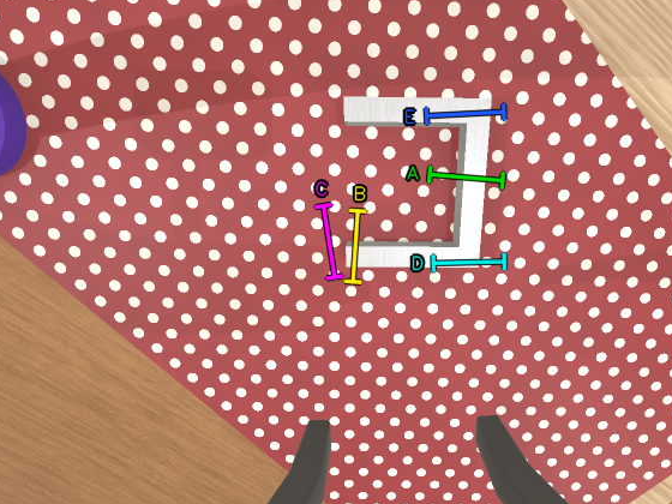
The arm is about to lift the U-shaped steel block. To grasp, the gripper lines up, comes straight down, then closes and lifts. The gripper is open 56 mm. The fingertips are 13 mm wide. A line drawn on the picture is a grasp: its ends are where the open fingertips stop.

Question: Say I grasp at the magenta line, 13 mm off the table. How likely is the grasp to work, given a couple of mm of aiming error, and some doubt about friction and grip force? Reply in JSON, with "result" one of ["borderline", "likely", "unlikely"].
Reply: {"result": "unlikely"}
